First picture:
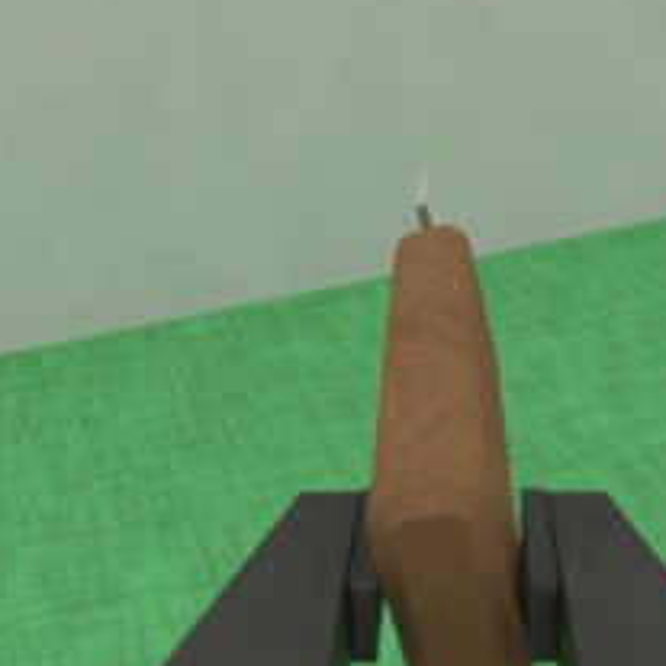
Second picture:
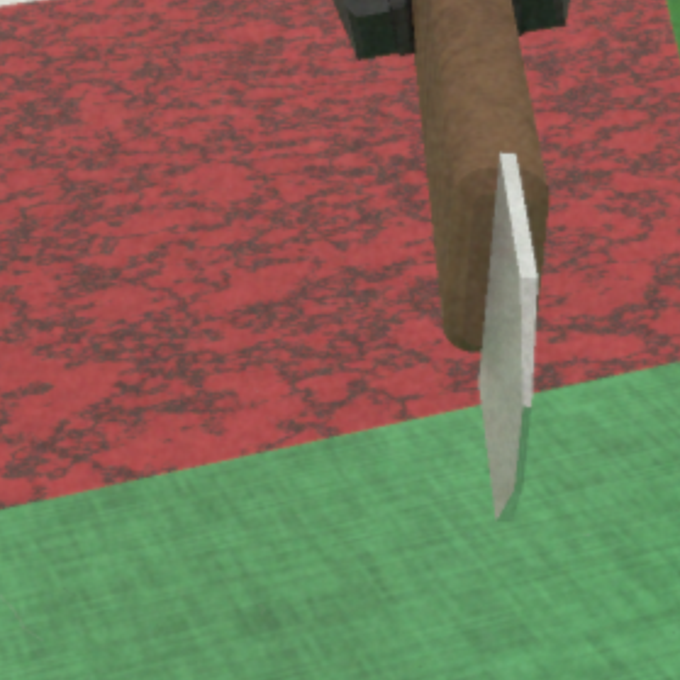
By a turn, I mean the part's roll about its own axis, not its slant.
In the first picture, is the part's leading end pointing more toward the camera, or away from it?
Away
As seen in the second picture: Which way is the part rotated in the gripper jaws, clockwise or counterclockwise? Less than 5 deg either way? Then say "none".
Clockwise
